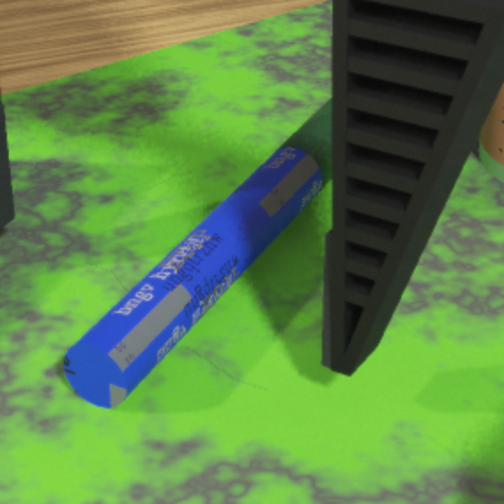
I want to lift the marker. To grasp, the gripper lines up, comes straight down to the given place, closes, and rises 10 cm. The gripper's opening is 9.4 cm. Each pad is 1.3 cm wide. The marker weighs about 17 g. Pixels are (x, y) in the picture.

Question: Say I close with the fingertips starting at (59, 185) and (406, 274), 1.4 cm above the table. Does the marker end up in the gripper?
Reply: No.
